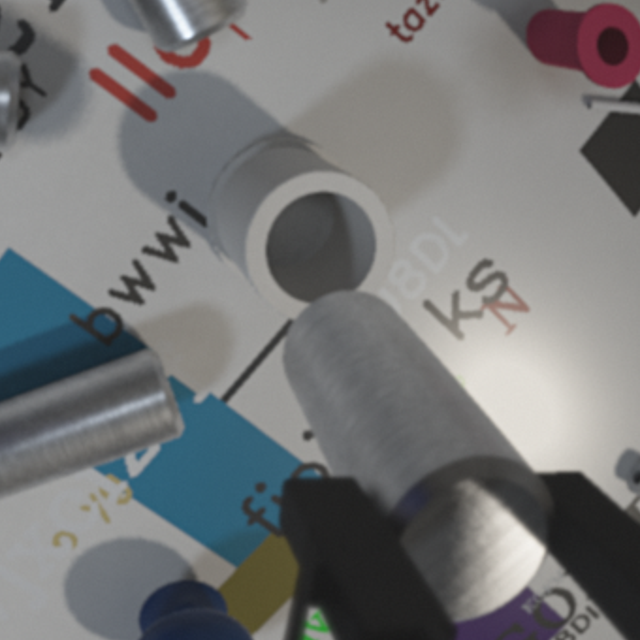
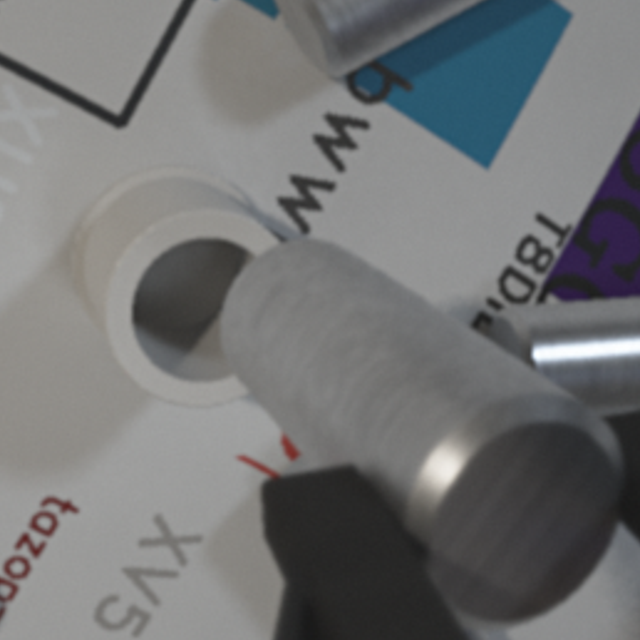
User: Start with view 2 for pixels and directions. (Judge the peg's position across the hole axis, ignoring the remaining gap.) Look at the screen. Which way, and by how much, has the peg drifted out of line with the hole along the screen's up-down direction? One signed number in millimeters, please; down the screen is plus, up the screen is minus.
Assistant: -10.3 mm
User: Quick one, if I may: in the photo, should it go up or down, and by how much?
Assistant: Down, 10.3 mm
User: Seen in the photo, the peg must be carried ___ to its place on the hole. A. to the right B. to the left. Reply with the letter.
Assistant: B
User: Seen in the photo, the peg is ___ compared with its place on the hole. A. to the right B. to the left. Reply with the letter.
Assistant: A
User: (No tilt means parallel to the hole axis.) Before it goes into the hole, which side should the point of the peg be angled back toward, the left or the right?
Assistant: It should be angled back toward the right.
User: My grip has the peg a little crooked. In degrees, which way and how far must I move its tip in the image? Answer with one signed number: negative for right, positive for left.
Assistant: -3.3°
